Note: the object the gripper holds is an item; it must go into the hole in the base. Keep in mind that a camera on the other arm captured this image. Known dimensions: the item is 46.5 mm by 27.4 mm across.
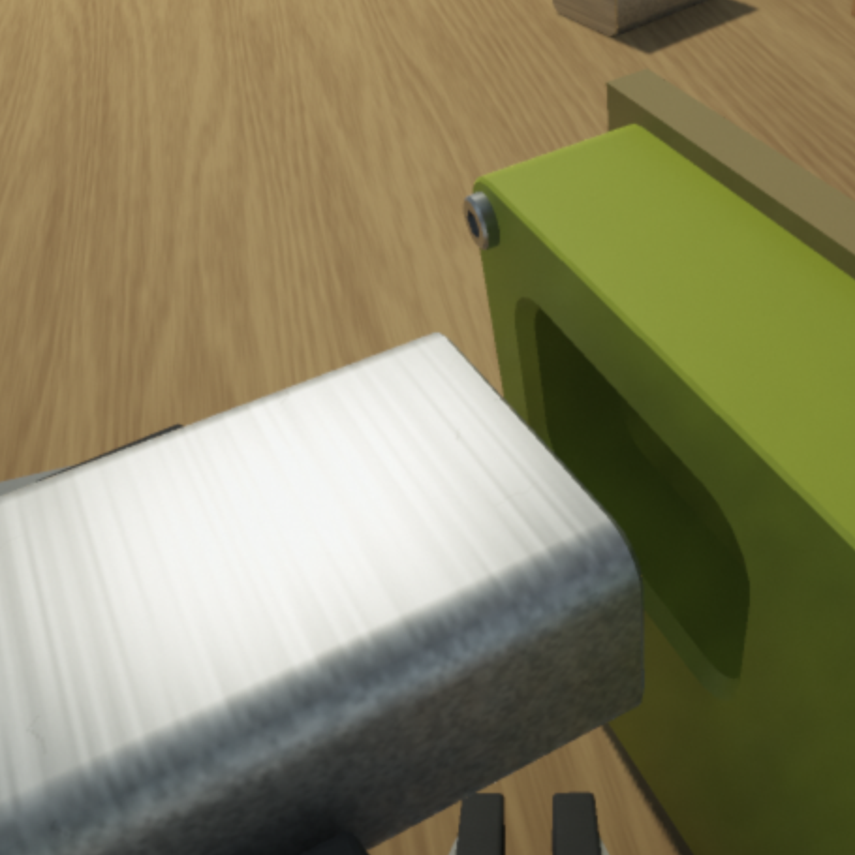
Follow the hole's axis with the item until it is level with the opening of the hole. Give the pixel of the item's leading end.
(628, 467)

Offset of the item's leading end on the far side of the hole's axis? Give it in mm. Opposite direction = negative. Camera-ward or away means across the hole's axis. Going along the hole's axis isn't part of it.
-7.5

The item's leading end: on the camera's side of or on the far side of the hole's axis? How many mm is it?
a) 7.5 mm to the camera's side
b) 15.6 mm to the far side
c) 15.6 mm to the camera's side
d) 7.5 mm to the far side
a

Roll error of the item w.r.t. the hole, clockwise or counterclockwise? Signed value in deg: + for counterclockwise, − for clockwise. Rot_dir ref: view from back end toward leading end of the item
2.5

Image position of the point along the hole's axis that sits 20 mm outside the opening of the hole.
(473, 557)

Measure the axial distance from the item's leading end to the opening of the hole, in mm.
12.4 mm

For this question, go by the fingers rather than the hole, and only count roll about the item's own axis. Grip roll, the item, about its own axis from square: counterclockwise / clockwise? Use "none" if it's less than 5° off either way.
counterclockwise

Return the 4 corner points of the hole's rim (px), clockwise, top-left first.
(515, 291), (743, 543), (725, 707), (538, 462)

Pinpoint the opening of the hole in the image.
(617, 493)

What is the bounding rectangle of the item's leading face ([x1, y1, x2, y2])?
[434, 322, 644, 713]

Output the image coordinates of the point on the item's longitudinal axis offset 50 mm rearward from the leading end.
(96, 705)

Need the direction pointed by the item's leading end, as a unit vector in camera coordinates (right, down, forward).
[0.87, -0.40, 0.28]

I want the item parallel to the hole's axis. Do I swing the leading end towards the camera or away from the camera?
towards

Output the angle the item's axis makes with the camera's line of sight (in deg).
73.1°

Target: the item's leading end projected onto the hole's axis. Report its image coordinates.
(529, 532)

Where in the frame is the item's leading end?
(534, 508)
